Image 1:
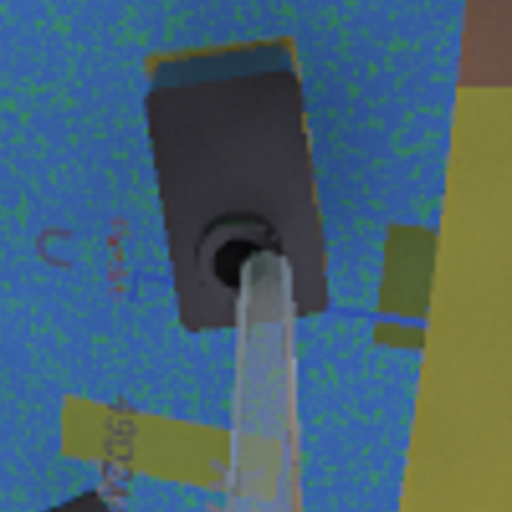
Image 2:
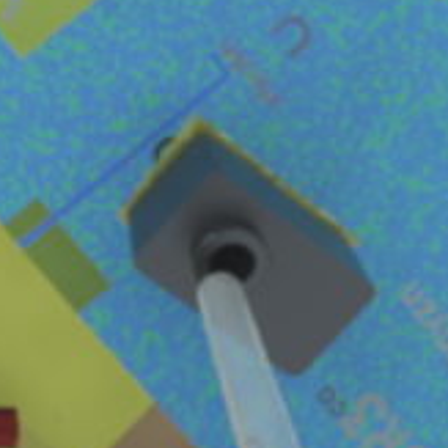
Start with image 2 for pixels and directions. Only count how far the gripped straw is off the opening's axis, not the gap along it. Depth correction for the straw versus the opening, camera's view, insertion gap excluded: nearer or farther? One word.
nearer
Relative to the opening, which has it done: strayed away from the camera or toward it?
away
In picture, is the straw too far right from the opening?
No
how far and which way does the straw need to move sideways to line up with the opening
4.9 mm right
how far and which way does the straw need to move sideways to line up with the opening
4.9 mm right
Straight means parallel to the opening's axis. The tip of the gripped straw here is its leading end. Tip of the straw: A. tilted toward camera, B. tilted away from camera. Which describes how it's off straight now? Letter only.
B
